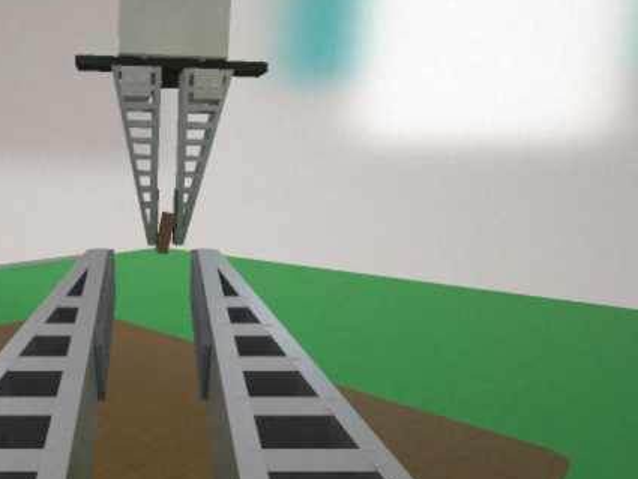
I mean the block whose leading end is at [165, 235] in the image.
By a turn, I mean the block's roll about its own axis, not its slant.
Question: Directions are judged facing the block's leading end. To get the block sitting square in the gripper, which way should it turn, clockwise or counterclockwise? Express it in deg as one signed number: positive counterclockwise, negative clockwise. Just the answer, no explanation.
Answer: +10
